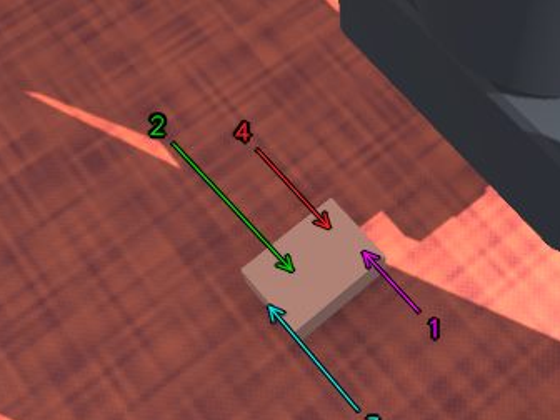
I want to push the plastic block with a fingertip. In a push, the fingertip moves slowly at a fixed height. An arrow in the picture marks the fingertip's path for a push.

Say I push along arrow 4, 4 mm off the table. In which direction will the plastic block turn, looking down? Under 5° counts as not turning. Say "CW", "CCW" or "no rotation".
CW
